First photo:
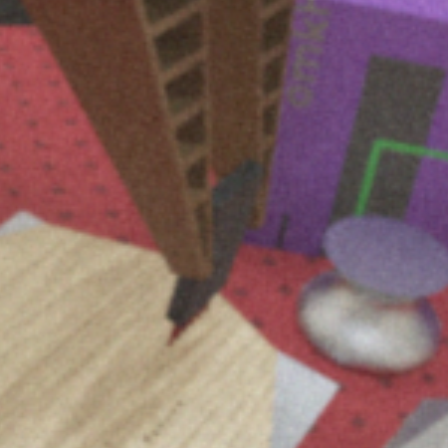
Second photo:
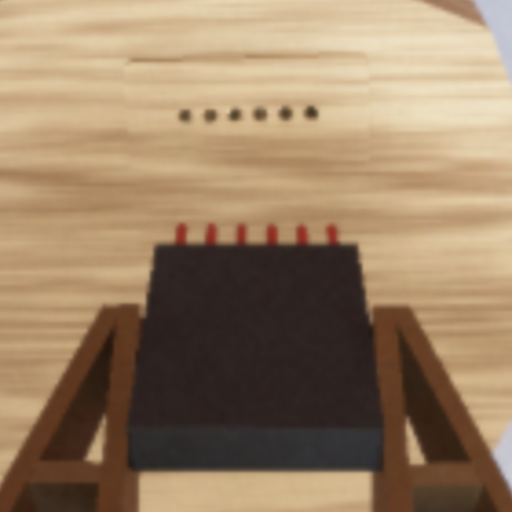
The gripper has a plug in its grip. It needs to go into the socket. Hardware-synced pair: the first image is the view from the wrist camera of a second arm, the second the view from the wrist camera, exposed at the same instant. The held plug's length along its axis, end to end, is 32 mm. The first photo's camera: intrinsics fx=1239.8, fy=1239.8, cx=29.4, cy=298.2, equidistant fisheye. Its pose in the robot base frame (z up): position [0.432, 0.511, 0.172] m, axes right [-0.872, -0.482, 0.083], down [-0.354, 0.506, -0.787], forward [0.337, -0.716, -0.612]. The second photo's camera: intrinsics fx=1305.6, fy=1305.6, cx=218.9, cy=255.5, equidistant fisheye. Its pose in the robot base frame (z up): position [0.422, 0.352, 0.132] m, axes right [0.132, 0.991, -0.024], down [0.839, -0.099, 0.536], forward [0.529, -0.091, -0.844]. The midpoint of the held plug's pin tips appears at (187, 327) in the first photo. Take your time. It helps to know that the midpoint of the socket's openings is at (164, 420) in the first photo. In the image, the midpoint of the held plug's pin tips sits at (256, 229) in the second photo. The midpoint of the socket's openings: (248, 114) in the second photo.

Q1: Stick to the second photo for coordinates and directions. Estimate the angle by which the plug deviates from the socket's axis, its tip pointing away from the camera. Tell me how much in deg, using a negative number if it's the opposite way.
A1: 0

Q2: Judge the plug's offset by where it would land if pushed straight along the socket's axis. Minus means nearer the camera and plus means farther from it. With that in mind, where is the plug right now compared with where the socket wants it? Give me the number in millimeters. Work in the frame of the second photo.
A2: +1.1 mm

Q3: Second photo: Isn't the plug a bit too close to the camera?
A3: No

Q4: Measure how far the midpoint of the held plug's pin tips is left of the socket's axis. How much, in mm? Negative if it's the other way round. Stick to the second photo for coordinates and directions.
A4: -0.9

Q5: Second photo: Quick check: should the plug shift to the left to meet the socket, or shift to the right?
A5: It should shift to the left.

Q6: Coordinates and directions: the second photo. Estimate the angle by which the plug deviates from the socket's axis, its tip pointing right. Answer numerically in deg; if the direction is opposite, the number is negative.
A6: 0

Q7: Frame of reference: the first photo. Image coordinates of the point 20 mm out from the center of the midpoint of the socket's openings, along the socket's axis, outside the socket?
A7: (190, 344)

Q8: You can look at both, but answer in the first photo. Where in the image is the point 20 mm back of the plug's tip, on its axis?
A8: (216, 239)

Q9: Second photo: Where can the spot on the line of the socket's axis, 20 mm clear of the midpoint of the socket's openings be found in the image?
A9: (246, 197)

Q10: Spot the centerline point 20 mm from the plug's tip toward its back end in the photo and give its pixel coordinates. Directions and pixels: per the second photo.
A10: (256, 352)

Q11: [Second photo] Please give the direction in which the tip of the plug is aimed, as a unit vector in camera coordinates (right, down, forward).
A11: [0.03, -0.46, 0.89]

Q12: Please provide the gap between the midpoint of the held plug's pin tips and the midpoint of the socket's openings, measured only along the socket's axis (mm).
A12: 24.0

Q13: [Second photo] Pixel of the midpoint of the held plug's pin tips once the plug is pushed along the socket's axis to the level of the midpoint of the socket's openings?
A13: (257, 125)

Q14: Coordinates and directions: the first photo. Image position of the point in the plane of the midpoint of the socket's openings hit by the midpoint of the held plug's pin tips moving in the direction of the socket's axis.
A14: (156, 420)
